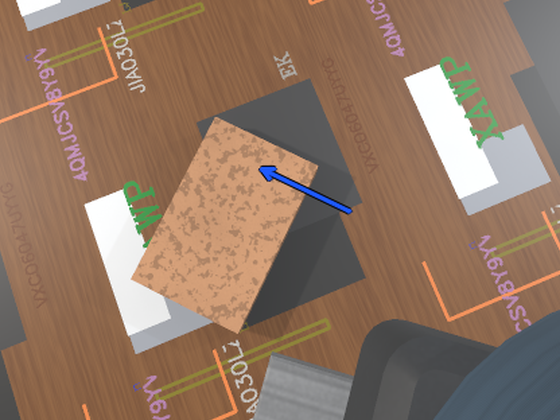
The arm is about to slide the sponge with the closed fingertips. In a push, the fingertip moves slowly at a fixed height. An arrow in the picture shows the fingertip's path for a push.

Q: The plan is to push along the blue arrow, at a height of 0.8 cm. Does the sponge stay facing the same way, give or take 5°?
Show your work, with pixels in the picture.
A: The push goes from (349, 211) to (262, 169).
In the picture, it goes mostly left.
The center of mass is at (228, 223).
The push's line passes above the center of mass.
Pushing left, above the center of mass, turns it counterclockwise.
Answer: No.
